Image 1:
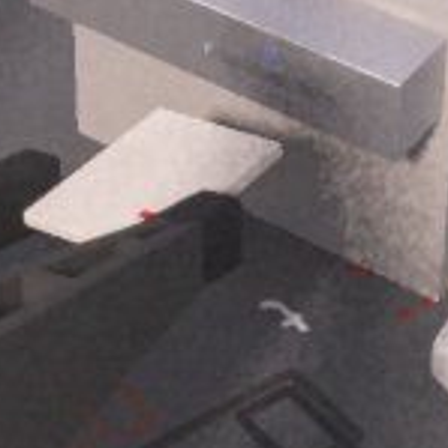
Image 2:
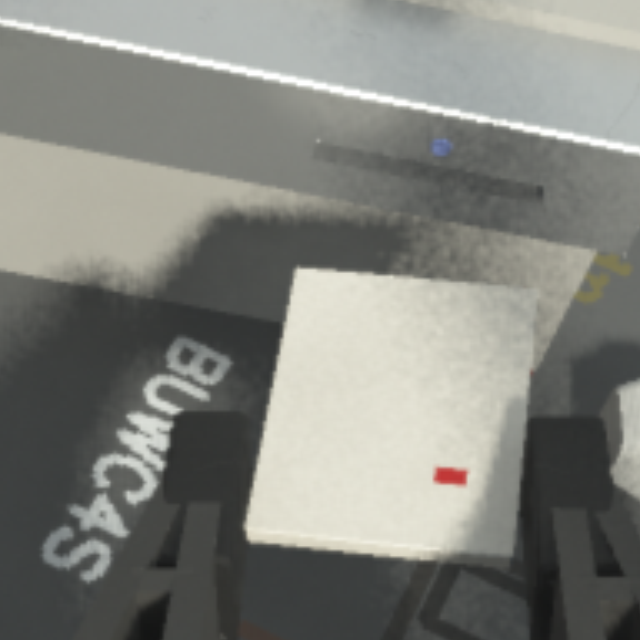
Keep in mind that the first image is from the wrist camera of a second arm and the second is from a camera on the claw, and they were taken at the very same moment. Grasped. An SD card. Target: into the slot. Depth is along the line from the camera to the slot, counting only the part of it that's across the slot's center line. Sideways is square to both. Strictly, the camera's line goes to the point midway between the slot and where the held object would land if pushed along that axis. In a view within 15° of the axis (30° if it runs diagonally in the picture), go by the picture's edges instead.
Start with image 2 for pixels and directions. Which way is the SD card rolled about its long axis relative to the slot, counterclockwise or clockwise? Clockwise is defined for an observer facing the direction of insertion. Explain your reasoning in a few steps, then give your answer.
Across its leading end, its midline runs from (297, 273) to (537, 294)
Matched to the slot, that would run from (299, 255) to (532, 311)
So it's rolled about 13° counterclockwise
Answer: counterclockwise

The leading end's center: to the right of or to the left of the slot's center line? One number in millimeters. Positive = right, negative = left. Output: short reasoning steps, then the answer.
Leading end at (416, 283), slot at (430, 173)
Gap along the axis ≈ 12.9 mm
Pushed straight in, it lands at (422, 188)
Its miss has a component of 7.1 px left
Scale that way ≈ 9.75 px/mm
Offset = 7.1 / 9.75 = 0.7 mm
Answer: -0.7

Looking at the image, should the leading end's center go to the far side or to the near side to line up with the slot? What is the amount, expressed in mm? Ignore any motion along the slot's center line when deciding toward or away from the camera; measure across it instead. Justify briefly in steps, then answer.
Image 2: leading end at (416, 283), slot at (430, 173)
Image 1: leading end at (220, 130), slot at (268, 75)
Let g be the gap along the axis, d the offset away from image 2's camera, and s the offset to the right in image 2
s ≈ -0.7 mm
In image 2 it looks 10.9 mm out along the axis: 0.72 g + 0.7 d = 10.9
In image 1 it looks 1.1 mm across the axis (down is positive): 0.71 d + 0.7 s = 1.1
Solving: g = 13.0 mm, d = 2.2 mm
Answer: near side, 2.2 mm

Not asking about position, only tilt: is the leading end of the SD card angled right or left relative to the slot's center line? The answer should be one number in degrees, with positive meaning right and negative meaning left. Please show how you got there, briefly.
Leading end at (416, 283)
30 mm back along its center line: (380, 531)
If it were straight, that would be at (399, 536)
The difference has a component of 19.4 px left
At about 11.12 px/mm, that's 19.4 / 11.12 = 1.7 mm
Its back end leans asin(1.7 / 30) = 3° that way, so its leading end points right
Answer: +3
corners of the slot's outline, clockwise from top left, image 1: (203, 41), (335, 98), (335, 111), (203, 54)
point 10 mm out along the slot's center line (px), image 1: (232, 108)
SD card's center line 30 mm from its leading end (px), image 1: (92, 233)
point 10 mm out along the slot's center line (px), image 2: (426, 246)
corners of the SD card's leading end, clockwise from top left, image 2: (296, 266), (538, 287), (536, 301), (297, 280)
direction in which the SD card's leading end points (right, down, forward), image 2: [0.15, -0.82, 0.56]
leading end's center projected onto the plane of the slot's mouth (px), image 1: (266, 87)

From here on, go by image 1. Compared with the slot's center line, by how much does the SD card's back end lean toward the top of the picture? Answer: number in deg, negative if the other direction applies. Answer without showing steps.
+3

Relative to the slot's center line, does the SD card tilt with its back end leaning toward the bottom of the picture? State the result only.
no
